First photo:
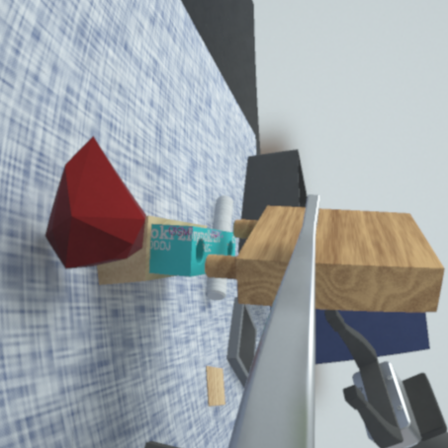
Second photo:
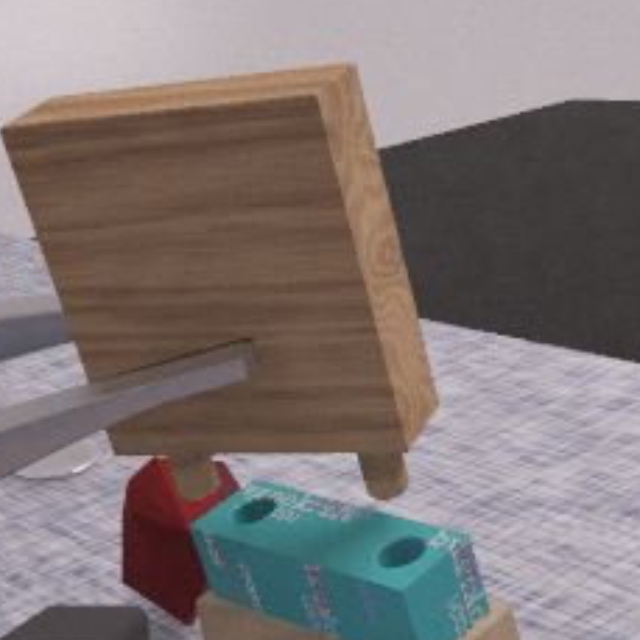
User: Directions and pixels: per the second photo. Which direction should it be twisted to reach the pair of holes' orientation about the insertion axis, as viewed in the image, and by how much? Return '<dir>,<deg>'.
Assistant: clockwise,22
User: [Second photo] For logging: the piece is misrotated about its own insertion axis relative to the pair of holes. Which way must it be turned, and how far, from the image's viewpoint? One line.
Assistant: clockwise 22 degrees
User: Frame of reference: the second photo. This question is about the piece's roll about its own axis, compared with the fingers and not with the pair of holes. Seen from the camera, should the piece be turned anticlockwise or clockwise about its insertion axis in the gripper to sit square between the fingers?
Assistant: Anticlockwise
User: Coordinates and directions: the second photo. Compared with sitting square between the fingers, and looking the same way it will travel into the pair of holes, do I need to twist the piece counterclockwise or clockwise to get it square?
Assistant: counterclockwise
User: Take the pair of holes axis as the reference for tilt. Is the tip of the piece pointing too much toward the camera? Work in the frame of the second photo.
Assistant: No
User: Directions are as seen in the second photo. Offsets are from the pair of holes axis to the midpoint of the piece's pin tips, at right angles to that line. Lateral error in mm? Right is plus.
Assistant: -3.1 mm
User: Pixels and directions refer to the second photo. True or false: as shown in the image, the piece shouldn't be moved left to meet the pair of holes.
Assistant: True
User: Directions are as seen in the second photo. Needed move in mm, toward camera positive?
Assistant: 9.6 mm
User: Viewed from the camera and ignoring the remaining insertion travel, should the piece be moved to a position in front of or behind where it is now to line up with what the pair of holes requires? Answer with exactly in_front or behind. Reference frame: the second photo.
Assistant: in_front
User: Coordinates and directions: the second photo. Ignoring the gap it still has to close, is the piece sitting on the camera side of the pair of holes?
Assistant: No
